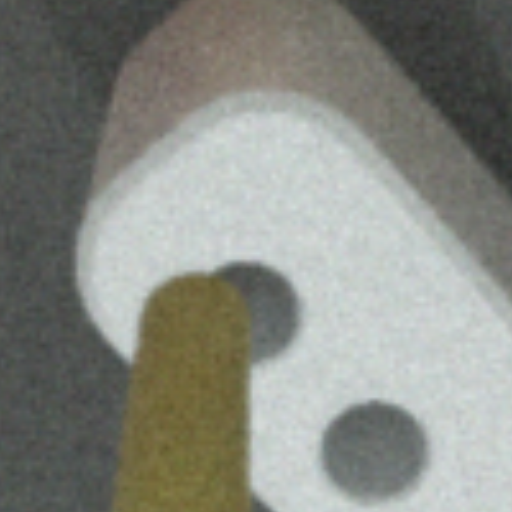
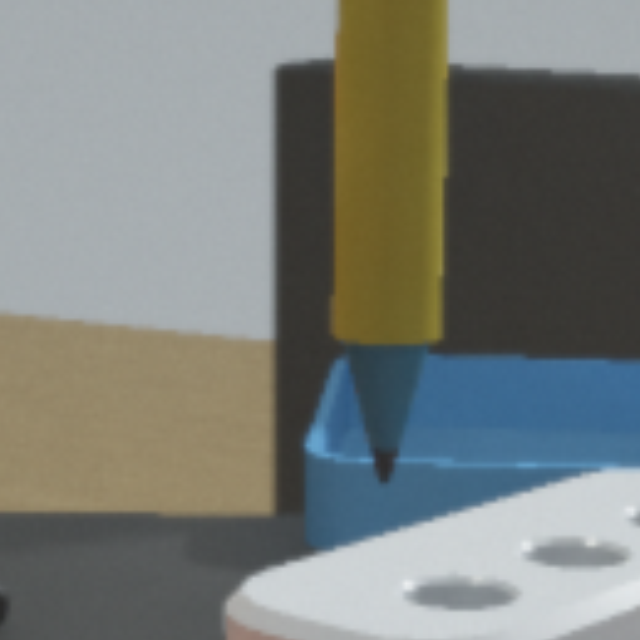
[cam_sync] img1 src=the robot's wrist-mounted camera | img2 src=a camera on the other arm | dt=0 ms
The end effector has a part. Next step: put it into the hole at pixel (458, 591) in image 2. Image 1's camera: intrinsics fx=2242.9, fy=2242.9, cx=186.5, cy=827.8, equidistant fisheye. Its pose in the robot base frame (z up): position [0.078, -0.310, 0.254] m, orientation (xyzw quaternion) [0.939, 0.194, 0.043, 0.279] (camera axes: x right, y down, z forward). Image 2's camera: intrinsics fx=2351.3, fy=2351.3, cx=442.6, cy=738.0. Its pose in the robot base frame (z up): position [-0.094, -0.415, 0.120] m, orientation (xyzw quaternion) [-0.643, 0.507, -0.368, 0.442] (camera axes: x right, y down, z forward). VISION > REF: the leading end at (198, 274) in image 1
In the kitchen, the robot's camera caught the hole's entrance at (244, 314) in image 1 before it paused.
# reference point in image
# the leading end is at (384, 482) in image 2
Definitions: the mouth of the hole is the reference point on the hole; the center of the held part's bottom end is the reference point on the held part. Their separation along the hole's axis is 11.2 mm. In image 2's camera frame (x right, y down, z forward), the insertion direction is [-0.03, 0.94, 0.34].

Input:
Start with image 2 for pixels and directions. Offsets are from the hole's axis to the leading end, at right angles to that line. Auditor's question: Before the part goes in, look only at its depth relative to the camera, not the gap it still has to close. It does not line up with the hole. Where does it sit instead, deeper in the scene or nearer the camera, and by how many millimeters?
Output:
Nearer the camera, 5.3 mm

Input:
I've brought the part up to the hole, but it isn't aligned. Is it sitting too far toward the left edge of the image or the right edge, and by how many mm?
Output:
The left edge, 6.8 mm

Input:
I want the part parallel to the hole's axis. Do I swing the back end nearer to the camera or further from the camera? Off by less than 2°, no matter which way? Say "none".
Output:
none
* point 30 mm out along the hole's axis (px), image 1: (243, 441)
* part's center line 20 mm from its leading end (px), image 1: (192, 356)
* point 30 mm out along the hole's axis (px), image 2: (468, 255)
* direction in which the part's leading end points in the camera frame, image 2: [-0.03, 0.94, 0.34]
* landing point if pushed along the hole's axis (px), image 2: (382, 606)
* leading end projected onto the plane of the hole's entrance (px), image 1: (201, 235)
